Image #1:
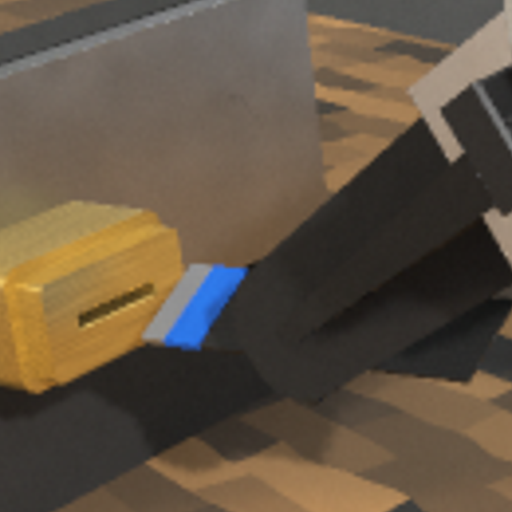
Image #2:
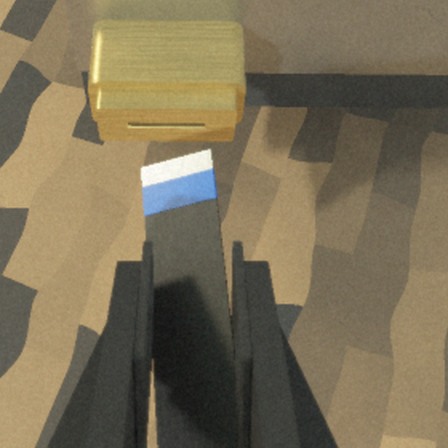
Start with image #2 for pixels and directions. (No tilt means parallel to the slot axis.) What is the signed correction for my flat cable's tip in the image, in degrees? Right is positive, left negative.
5°
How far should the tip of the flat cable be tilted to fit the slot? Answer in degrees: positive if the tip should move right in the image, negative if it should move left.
+5°
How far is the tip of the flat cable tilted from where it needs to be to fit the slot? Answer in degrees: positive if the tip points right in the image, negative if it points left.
-5°
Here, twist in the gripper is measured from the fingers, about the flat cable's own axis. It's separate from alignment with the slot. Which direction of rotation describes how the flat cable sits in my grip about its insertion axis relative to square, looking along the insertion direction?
Counterclockwise
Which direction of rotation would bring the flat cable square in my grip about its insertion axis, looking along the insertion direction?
Clockwise
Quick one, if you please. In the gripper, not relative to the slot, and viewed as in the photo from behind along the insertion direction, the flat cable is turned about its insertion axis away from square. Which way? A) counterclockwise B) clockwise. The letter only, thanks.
A
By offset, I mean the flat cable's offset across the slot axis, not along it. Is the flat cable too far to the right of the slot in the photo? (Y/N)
Y
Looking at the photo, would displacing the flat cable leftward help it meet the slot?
Yes
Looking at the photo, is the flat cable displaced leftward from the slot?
No
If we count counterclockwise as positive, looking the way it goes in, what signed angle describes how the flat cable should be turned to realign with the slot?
-24°
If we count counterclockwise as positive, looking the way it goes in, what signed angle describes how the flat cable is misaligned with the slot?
24°
